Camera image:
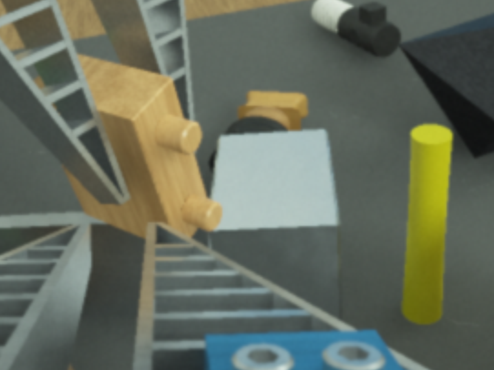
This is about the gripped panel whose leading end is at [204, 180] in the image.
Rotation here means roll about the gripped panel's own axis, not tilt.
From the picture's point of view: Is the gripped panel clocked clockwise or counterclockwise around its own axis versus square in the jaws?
counterclockwise
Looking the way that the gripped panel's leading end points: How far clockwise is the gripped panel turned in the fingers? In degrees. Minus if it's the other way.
12
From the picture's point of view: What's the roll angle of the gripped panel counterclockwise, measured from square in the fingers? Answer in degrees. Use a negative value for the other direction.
12
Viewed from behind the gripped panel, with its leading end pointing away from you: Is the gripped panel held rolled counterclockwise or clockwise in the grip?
clockwise
